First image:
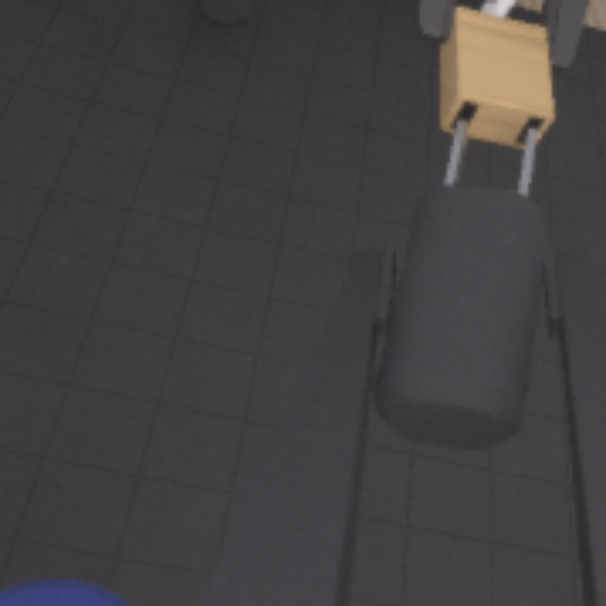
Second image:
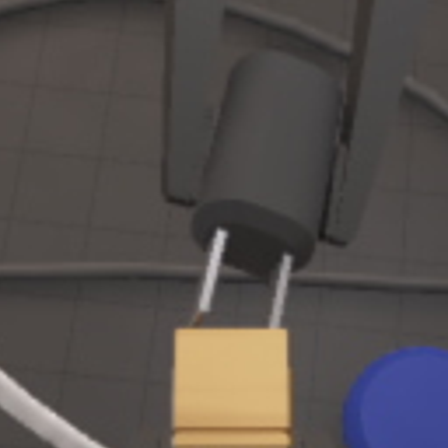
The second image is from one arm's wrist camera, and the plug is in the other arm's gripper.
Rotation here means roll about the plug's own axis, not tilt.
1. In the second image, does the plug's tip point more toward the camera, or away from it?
toward
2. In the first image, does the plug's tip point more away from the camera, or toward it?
away
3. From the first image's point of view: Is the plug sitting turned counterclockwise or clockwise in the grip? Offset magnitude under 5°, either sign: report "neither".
neither
